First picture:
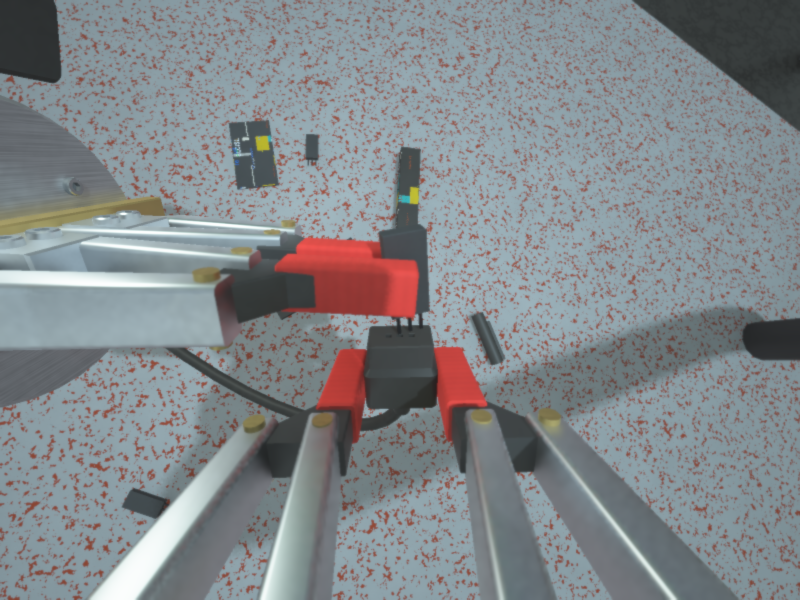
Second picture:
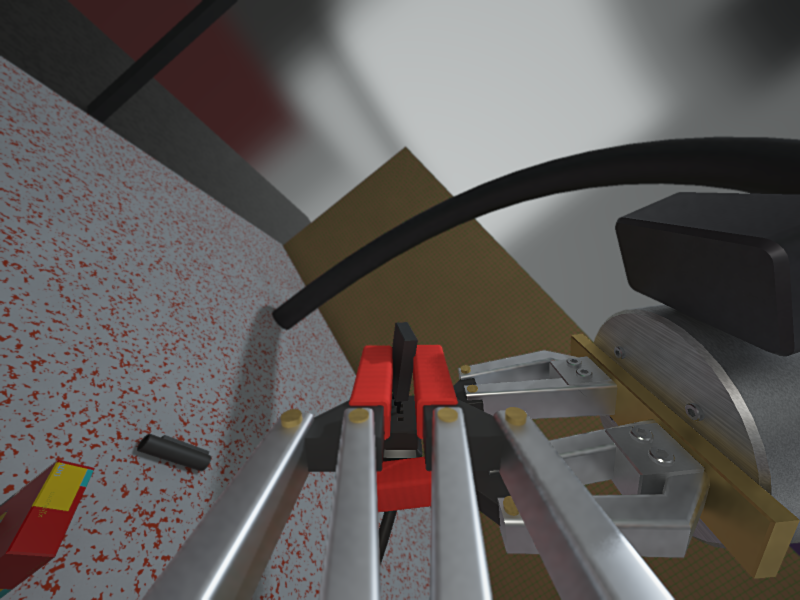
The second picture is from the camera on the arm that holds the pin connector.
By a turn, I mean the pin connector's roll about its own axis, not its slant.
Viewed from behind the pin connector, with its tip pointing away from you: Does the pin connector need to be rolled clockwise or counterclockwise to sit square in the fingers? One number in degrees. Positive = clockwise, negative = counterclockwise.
+15

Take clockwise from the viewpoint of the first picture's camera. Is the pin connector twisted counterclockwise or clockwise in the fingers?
counterclockwise

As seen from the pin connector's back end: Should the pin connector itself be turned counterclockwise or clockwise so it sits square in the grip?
clockwise

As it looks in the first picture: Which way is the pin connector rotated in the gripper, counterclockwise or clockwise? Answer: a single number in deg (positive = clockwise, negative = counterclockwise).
-15
